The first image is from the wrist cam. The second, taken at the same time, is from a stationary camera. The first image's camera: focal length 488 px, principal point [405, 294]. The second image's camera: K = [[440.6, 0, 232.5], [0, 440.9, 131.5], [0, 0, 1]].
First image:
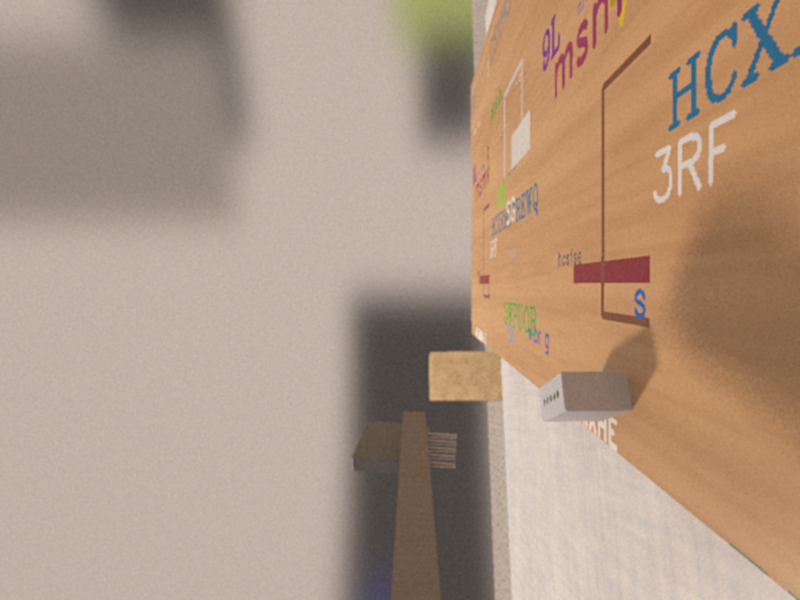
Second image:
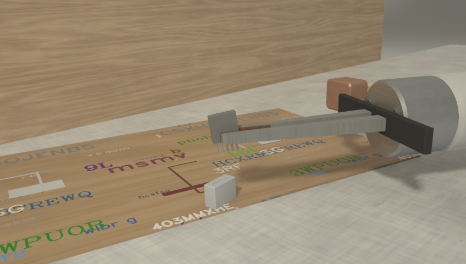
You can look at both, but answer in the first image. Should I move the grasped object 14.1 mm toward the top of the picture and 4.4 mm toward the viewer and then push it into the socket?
No. Tilt the grasped object's back end 3° toward the bottom of the picture and 7° toward the viewer, pivoting on its tip. Turn it 37° anticlockwise, as seen from its back end. Then make that move, and push it straight in.
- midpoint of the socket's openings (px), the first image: [550, 398]
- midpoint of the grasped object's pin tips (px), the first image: [456, 450]
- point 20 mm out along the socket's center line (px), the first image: [479, 398]
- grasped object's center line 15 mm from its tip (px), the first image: [403, 447]
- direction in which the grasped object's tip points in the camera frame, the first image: [0.99, 0.01, -0.15]
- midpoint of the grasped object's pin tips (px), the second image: [228, 151]
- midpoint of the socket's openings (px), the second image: [220, 180]
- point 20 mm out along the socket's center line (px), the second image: [218, 154]
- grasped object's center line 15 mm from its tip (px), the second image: [224, 131]
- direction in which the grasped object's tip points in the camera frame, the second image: [0.16, 0.93, 0.33]
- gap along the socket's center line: 26.6 mm
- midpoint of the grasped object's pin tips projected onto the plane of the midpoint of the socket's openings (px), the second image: [229, 187]
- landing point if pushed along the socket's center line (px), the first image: [550, 450]
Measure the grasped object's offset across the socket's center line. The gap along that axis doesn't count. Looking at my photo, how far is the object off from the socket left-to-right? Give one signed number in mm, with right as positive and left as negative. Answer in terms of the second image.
+6.5 mm
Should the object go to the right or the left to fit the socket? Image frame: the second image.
It should go to the left.
